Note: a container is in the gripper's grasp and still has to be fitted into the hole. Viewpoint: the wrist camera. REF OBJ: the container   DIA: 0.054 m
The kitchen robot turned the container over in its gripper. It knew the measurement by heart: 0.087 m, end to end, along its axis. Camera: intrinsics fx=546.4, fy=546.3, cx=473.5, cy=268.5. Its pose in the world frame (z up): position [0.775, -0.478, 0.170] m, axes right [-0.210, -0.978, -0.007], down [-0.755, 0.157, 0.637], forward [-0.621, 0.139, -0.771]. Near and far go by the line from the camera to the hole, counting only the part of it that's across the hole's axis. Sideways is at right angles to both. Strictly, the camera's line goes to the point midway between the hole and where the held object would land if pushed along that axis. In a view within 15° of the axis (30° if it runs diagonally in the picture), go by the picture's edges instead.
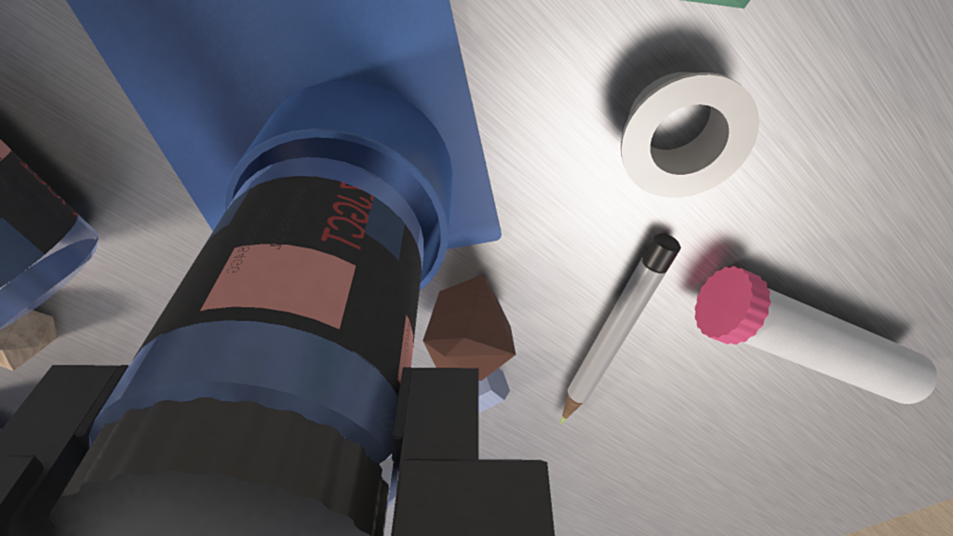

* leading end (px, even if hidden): [329, 238]
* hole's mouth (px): [338, 232]
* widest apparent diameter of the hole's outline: 213 px
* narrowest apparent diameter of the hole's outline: 163 px
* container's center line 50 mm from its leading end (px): [283, 376]
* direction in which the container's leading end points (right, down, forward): [0.00, -0.64, 0.77]
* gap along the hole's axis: 8 mm

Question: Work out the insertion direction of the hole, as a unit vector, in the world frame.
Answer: [0.00, 0.00, -1.00]

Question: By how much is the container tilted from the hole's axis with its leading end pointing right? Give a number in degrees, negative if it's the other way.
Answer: -0.5

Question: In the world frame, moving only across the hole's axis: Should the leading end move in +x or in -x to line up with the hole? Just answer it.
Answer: -x

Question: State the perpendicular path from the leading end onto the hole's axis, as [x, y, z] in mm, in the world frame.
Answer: [-3.2, 0.4, 0.0]

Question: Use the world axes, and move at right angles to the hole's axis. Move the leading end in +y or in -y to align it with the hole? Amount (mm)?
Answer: 0 mm
